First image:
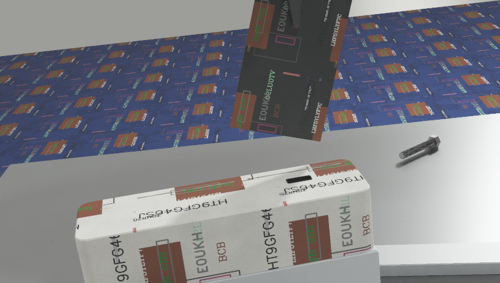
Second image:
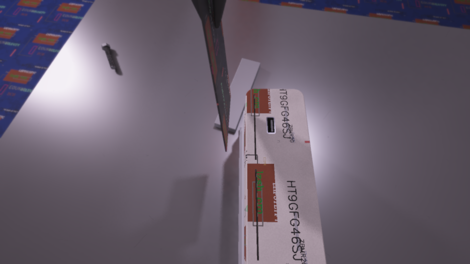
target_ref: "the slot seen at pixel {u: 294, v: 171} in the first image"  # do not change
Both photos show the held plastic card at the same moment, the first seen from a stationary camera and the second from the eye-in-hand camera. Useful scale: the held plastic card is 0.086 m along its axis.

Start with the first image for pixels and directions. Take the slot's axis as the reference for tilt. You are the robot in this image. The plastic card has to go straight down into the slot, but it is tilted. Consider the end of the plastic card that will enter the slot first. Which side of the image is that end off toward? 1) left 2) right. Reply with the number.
1
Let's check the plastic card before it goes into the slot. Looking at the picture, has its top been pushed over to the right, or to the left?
Right
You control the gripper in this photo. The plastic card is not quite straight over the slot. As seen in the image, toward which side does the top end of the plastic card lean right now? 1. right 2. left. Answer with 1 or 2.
1
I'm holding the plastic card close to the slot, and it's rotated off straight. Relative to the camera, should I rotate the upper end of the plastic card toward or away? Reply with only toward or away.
toward
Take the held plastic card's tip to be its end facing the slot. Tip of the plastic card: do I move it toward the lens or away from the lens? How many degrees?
Away from the lens, 8.7°
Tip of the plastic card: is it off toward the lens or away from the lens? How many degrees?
Toward the lens, 8.7°
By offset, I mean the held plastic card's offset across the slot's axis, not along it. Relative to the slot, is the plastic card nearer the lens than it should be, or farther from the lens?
Farther
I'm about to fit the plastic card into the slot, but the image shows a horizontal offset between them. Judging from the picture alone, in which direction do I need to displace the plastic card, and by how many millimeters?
Right, 8.4 mm.
